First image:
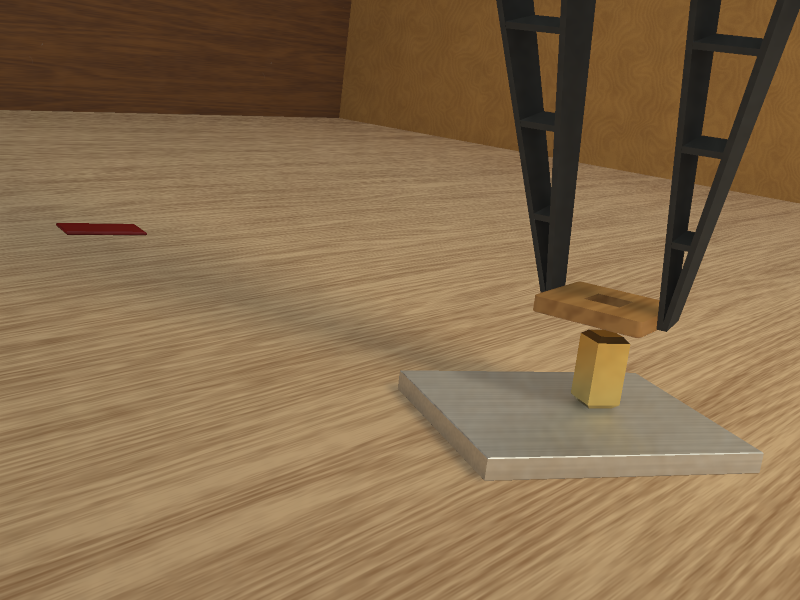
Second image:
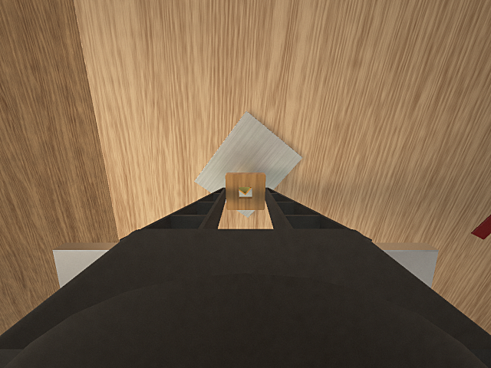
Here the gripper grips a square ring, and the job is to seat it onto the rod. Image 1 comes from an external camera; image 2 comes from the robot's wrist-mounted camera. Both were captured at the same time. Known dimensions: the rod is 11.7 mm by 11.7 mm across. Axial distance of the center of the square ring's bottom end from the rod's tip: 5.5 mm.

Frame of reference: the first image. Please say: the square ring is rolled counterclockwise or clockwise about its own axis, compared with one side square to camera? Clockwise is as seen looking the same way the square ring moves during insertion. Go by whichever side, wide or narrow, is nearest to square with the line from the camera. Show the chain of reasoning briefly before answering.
Across its leading end, its midline runs from (554, 302) to (659, 329)
Square to the camera, that would run from (549, 306) to (663, 325)
So it's rolled about 20° clockwise
Answer: Clockwise
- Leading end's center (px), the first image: (606, 315)
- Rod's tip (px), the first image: (606, 333)
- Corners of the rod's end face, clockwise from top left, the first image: (589, 329), (610, 329), (623, 337), (601, 336)
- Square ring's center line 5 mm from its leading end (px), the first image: (608, 300)
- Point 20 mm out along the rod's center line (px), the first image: (616, 273)
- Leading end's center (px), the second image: (245, 190)
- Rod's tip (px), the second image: (244, 188)
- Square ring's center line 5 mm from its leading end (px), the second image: (245, 192)
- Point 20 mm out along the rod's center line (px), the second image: (244, 197)
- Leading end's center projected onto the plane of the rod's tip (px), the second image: (245, 188)
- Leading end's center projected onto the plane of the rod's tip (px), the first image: (603, 332)
